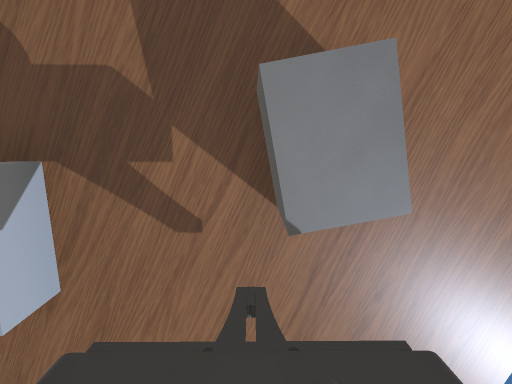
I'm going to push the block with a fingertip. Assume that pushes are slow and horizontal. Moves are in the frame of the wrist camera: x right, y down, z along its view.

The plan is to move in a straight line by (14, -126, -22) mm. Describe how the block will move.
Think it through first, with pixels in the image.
The push goes from (251, 292) to (276, 77).
In the image, it goes mostly up.
The center of mass is at (322, 142).
The push's line passes left of the center of mass.
Pushing up, left of the center of mass, turns it clockwise.
Answer: It slides, and turns clockwise by about 15° (seen from above).
